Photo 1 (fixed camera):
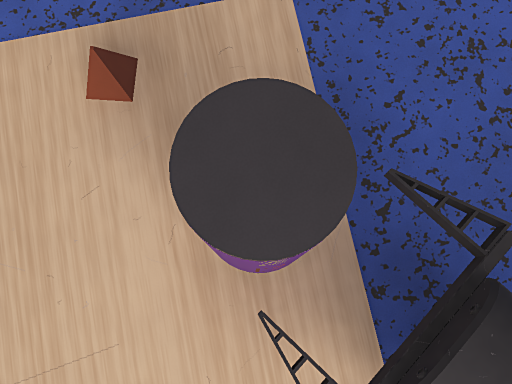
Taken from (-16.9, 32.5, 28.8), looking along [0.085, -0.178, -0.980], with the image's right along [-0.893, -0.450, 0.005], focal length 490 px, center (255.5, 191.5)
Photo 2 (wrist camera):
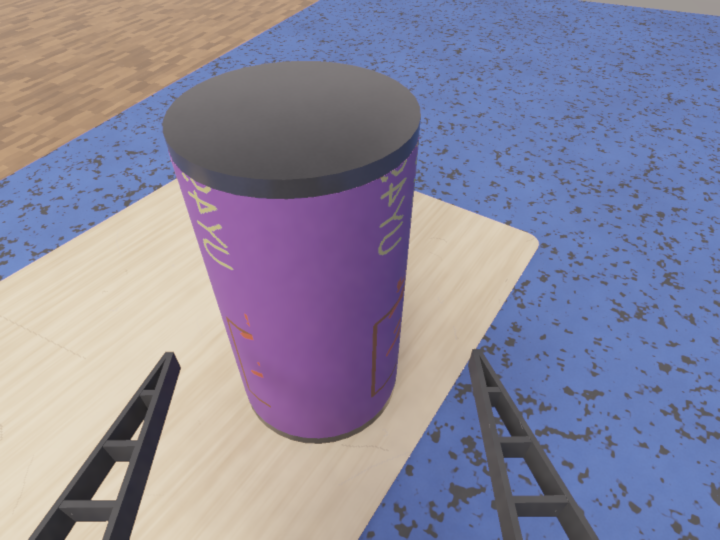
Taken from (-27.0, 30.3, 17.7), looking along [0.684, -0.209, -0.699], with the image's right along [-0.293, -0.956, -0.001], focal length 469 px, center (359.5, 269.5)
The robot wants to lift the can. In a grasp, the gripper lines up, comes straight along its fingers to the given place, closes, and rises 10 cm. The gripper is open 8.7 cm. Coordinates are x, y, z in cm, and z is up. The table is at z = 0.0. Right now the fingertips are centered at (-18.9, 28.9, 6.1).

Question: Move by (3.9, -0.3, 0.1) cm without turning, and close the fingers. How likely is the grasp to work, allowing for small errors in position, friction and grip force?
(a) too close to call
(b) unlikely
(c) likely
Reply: c
